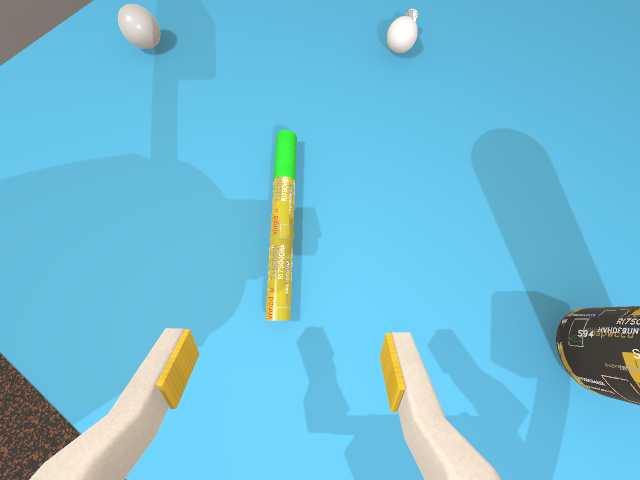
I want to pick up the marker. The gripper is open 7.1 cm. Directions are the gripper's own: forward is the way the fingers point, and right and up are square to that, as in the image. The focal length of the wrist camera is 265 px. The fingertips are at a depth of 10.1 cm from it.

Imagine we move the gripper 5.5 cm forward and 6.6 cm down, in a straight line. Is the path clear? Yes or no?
No

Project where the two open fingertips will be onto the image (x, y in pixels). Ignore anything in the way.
(249, 331) and (352, 333)
